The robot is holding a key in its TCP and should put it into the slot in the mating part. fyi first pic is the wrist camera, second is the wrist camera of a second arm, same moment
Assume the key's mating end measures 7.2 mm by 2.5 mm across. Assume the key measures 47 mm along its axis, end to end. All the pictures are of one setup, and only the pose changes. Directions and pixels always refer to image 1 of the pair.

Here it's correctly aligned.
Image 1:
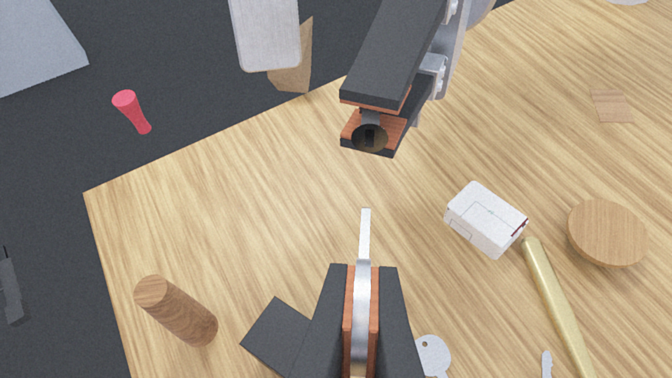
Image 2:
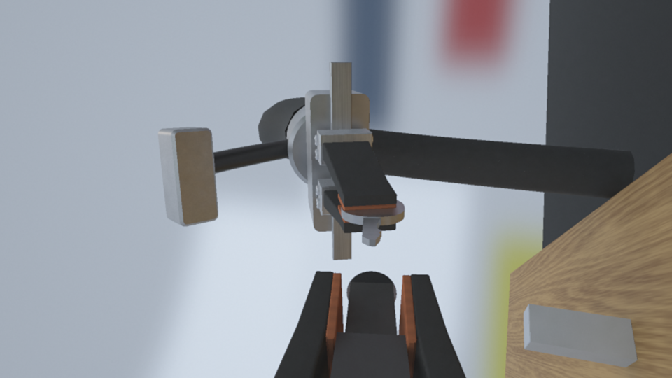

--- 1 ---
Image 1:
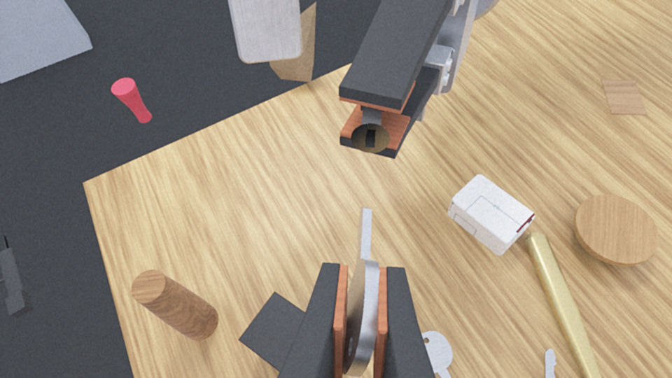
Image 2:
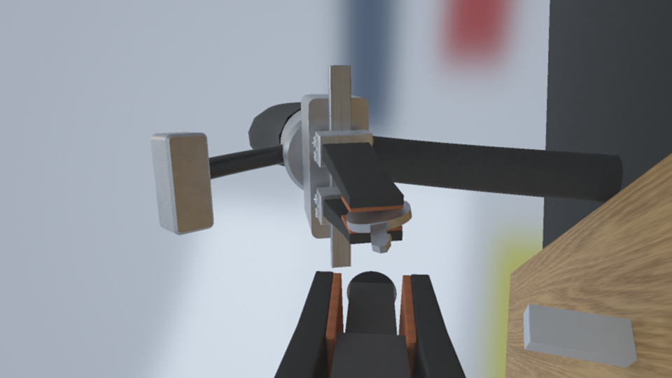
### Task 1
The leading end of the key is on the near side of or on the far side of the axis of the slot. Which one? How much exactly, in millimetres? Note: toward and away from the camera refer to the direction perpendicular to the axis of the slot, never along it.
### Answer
3.6 mm to the far side

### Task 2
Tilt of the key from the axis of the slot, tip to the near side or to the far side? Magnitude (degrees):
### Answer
2° to the far side

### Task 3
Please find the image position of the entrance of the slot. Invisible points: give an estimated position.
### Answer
[370, 138]

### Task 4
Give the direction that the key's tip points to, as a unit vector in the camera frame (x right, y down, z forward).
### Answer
[0.09, -0.72, 0.68]

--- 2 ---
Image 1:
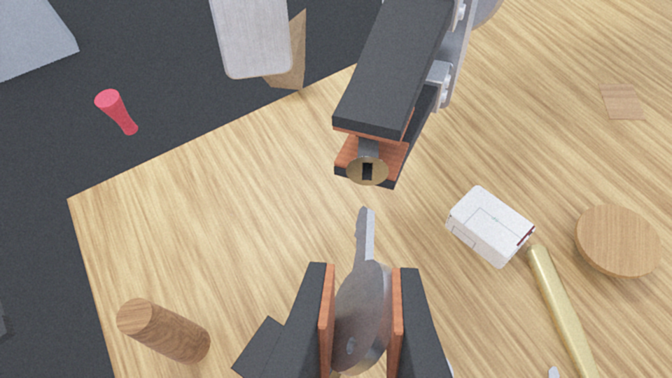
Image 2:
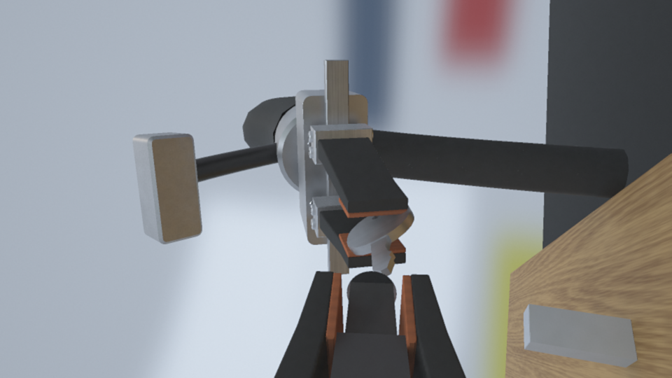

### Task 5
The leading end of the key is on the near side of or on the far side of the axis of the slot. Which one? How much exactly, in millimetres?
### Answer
4.0 mm to the far side

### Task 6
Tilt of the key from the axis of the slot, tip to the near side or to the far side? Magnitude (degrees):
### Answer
2° to the far side

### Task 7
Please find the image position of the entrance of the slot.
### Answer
[367, 171]

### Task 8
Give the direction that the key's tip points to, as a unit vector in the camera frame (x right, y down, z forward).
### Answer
[0.09, -0.72, 0.68]

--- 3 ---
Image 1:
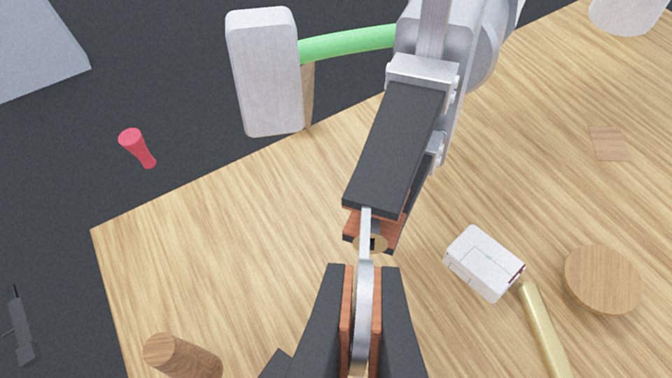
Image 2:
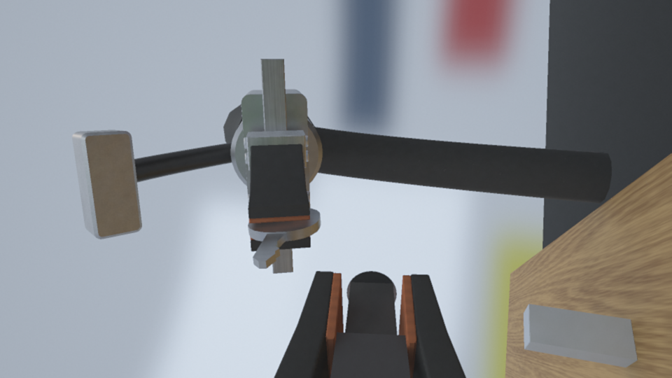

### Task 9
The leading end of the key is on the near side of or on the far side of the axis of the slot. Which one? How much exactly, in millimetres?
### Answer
31.9 mm to the near side

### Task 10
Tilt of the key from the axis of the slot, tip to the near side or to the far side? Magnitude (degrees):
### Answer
1° to the far side

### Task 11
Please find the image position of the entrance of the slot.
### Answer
[370, 244]

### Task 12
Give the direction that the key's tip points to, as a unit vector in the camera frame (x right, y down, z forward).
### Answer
[0.09, -0.72, 0.68]
